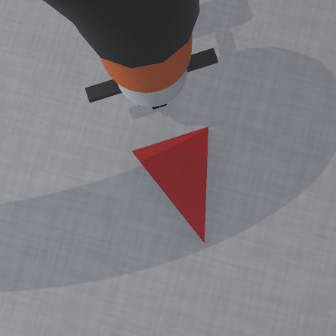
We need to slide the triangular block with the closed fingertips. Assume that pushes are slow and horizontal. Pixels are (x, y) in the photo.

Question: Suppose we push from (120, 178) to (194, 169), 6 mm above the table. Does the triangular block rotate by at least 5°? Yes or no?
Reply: Yes
